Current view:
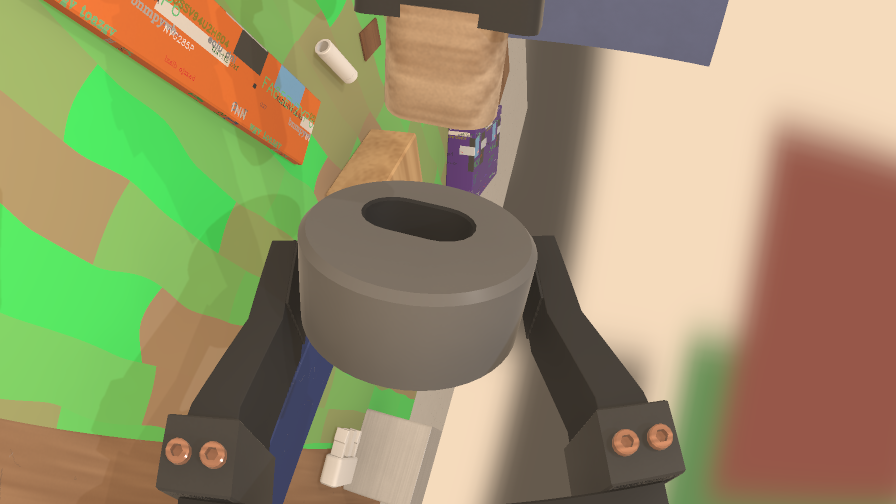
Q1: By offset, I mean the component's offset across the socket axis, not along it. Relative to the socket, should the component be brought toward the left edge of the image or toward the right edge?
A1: It should be brought toward the left edge.
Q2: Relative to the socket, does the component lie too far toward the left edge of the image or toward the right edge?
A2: It lies too far toward the right edge.
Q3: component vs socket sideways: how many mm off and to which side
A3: 2.0 mm, right
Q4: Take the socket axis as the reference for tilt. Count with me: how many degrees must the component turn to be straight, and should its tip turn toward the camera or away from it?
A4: 11 degrees, toward the camera.
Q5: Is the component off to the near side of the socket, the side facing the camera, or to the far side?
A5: far
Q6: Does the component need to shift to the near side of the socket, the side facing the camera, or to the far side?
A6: near
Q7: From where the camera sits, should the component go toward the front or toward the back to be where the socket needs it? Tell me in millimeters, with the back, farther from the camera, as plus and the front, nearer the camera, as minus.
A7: -7.0 mm
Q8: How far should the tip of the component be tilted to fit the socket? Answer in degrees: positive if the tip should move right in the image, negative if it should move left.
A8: -3°
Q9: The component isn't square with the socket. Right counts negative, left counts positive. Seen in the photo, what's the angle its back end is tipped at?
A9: 3°
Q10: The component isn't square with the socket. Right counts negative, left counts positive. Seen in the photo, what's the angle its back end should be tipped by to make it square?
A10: -3°
